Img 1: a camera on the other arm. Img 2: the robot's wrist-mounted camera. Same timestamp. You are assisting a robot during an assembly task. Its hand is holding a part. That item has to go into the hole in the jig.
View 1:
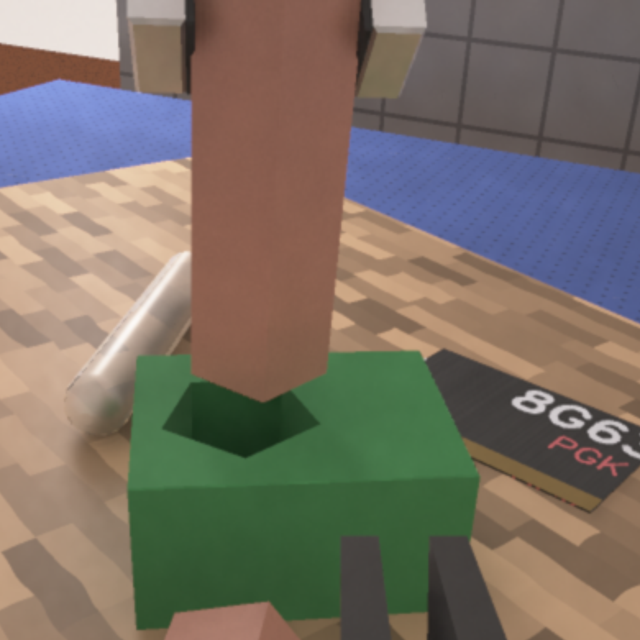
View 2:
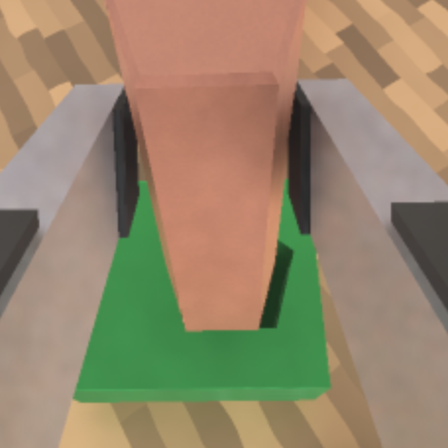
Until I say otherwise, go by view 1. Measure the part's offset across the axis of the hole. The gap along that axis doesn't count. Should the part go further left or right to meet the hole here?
left

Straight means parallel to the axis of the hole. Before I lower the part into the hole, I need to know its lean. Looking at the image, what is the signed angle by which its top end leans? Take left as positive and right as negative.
-2°

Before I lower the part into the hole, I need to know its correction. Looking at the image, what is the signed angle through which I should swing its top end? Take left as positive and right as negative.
2°

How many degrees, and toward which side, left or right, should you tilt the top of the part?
2 degrees, left

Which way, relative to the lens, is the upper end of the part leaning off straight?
Toward the lens

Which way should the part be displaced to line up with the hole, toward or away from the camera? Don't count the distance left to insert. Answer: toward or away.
toward

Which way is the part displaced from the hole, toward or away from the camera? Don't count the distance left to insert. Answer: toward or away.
away

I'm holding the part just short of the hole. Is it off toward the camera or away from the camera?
It's off away from the camera.
